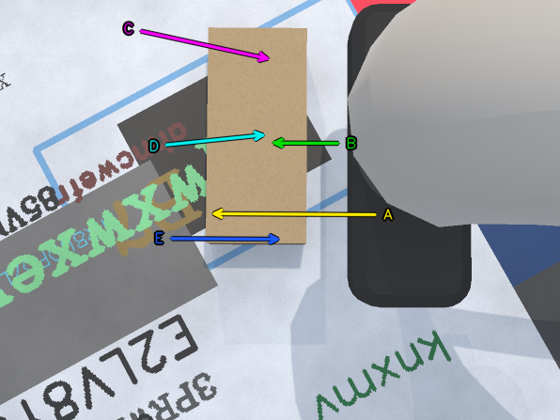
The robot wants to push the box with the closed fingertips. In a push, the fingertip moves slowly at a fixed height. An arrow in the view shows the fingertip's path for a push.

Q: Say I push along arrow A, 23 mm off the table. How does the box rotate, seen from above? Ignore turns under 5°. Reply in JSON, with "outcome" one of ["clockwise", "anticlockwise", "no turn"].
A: {"outcome": "clockwise"}
